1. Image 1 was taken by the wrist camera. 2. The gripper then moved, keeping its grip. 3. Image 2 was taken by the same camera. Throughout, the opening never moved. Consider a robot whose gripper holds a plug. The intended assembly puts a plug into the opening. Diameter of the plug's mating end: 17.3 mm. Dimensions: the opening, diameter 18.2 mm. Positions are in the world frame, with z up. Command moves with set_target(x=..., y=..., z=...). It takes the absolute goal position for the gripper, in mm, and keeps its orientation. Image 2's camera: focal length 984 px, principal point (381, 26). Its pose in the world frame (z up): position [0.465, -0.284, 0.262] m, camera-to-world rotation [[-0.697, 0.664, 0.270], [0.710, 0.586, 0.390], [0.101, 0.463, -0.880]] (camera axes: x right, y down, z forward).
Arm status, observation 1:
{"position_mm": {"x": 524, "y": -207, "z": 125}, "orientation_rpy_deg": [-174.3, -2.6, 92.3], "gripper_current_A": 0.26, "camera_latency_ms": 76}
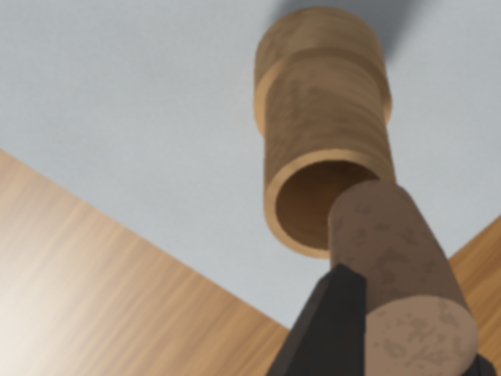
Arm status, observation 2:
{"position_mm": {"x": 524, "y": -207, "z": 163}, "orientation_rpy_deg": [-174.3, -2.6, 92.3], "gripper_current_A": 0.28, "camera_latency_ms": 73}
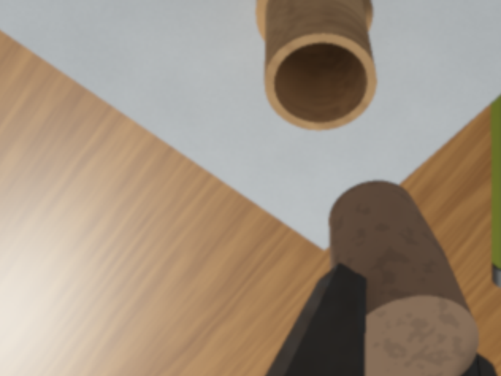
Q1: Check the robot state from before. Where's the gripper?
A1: {"x": 524, "y": -207, "z": 163}
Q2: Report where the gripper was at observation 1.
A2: {"x": 524, "y": -207, "z": 125}
